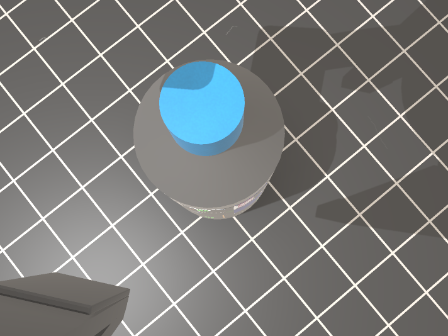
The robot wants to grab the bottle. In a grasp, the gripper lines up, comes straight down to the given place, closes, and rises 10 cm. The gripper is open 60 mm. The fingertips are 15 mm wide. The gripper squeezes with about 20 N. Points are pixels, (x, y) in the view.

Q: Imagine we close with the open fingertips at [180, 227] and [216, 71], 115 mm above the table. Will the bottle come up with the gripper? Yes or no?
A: Yes
